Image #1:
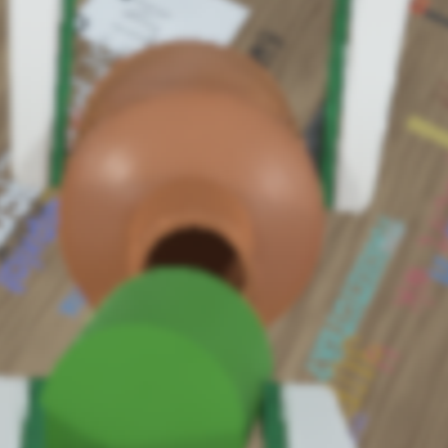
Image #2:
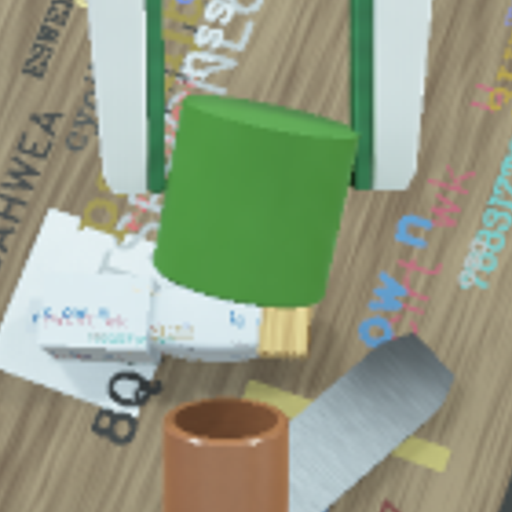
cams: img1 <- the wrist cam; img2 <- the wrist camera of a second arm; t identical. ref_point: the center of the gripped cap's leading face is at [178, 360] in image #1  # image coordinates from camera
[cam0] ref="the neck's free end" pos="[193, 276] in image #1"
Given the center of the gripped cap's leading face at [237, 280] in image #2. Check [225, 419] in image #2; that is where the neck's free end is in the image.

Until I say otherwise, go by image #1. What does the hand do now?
Swing the gripped cap's tail end 11.1° right, pivoting on its leading end. Shift the gripped cap 1.5 mm right and 3.5 mm to the near side. Then push it straight on.
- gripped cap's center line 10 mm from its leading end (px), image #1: [153, 404]
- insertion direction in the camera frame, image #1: [0.01, -0.10, 0.99]
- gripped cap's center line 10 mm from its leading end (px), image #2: [260, 168]
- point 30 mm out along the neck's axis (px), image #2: [225, 69]
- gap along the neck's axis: 11.3 mm
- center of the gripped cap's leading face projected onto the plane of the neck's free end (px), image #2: [237, 403]
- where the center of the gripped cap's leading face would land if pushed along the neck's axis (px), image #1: [177, 317]
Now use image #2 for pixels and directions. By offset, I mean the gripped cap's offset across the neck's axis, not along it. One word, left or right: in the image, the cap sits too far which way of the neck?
right
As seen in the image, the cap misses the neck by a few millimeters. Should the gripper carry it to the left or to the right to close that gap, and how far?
To the left, 1.0 mm
